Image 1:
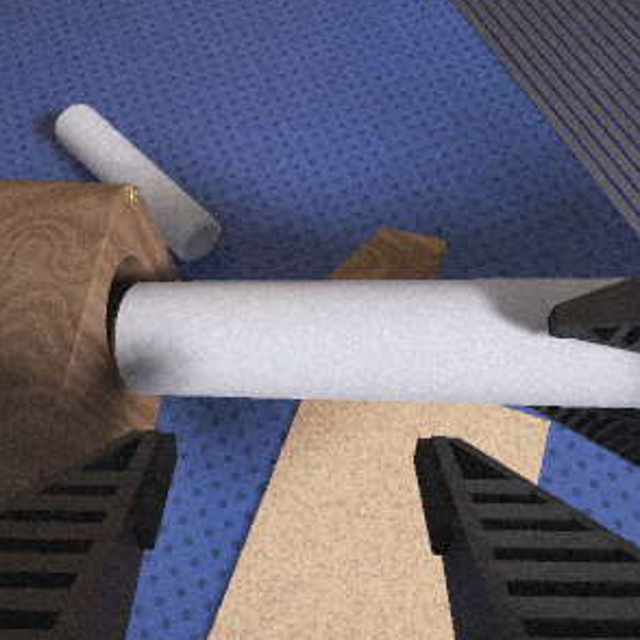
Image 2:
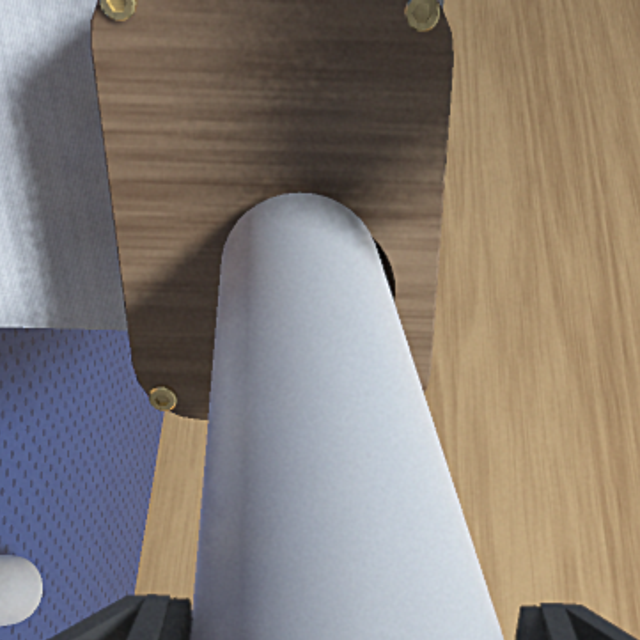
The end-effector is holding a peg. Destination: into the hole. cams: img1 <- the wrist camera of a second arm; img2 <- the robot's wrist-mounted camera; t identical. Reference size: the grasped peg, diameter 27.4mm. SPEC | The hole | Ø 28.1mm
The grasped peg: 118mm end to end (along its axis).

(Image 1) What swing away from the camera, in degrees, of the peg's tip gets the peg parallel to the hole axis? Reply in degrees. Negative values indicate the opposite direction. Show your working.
If it were straight, the peg would be seen about 70° from end-on
It's seen about 63° from end-on
Its back end leans 70 - 63 = 7° towards the camera, so its tip points away from the camera
Answer: -7
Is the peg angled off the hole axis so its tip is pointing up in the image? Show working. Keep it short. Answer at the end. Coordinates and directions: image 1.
Tip at (135, 337)
50 mm back along its center line: (338, 339)
If it were straight, that would be at (339, 349)
The difference has a component of 10.2 px up in the image
At about 4.26 px/mm, that's 10.2 / 4.26 = 2.4 mm
Its back end leans asin(2.4 / 50) = 3° that way, so its tip points down in the image
Answer: no
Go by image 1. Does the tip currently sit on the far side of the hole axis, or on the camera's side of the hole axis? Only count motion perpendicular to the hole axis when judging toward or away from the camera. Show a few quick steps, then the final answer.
Image 1: tip at (135, 337), hole at (130, 313)
Image 2: tip at (300, 265), hole at (317, 289)
Let g be the gap along the axis, d the offset away from image 1's camera, and s the offset downward in image 1
s ≈ 5.9 mm
In image 1 it looks 1.6 mm out along the axis: 0.93 g + 0.36 d - 0.01 s = 1.6
In image 2 it looks -3.7 mm across the axis (right is positive): -0.85 d - 0.53 s = -3.7
Solving: g = 1.5 mm, d = 0.7 mm
Answer: far side
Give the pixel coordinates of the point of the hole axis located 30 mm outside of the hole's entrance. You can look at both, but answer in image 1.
(251, 320)
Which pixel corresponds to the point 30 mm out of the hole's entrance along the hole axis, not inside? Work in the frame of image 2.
(306, 368)
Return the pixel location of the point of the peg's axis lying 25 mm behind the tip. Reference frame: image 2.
(307, 327)
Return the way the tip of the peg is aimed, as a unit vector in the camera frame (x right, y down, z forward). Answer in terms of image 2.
[-0.12, -0.53, 0.84]
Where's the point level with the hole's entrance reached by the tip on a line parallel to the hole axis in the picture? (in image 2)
(300, 262)
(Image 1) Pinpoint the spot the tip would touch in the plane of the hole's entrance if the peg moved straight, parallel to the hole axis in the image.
(129, 337)
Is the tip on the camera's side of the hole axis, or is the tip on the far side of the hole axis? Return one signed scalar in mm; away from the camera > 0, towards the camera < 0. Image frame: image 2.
-4.5
